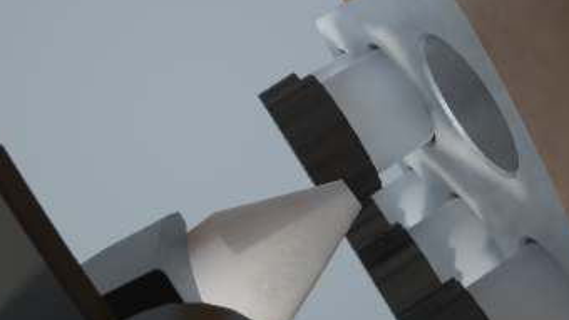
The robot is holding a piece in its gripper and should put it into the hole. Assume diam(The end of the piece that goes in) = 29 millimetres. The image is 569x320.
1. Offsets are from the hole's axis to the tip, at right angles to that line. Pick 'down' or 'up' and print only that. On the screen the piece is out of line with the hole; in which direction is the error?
down
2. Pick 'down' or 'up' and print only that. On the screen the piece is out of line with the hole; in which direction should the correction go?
up
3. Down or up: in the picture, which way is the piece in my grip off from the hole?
down
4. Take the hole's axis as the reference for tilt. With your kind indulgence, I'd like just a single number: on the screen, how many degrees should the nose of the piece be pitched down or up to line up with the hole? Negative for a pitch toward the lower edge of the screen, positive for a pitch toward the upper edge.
-5°
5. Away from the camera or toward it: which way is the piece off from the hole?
away
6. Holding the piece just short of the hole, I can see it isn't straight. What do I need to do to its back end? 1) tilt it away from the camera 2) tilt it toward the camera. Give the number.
2
